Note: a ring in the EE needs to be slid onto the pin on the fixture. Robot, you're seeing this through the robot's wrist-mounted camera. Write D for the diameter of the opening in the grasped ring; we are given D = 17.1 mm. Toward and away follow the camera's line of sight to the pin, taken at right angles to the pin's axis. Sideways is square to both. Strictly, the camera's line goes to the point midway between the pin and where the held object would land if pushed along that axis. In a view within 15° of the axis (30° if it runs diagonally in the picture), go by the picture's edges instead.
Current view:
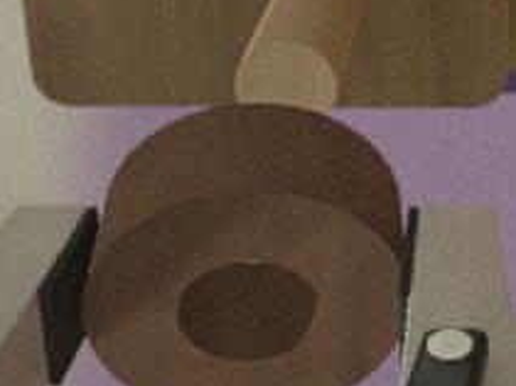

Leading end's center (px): [256, 216]
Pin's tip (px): [285, 88]
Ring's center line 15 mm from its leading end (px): [249, 304]
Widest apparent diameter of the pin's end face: 103 px
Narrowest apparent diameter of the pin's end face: 92 px
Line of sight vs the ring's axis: 44°
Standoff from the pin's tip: 33 mm
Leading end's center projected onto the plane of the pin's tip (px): [296, 101]
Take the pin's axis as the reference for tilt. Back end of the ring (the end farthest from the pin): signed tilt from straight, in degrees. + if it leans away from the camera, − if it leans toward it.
9°
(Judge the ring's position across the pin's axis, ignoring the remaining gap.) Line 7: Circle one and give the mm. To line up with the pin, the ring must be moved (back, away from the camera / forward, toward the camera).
Forward, toward the camera, 2 mm
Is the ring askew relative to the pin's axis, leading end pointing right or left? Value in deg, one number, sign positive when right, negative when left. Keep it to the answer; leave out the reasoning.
-11
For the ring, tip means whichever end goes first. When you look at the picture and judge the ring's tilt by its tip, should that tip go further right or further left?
The tip should go further right.
